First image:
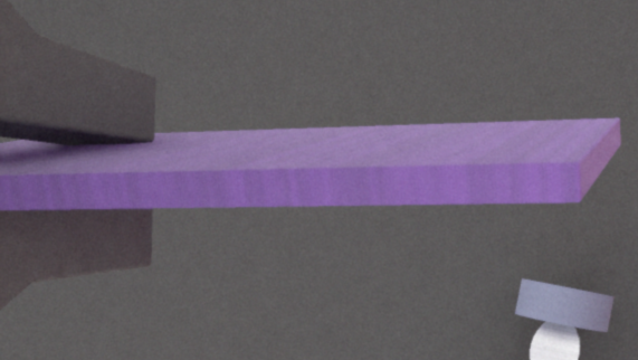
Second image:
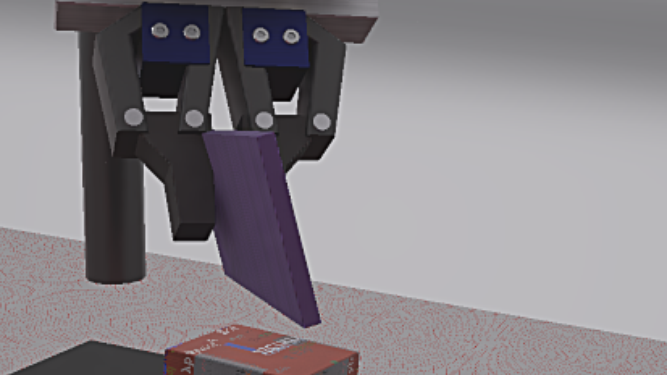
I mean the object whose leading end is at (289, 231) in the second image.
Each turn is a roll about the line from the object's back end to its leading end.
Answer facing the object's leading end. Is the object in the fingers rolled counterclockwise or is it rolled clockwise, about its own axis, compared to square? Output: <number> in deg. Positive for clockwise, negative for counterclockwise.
-15

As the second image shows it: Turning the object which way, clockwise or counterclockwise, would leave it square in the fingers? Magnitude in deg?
Clockwise, 15 degrees

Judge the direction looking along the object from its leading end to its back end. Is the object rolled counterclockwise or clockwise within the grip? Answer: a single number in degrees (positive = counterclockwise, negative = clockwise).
15

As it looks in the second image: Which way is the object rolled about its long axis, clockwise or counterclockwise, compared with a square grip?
Counterclockwise
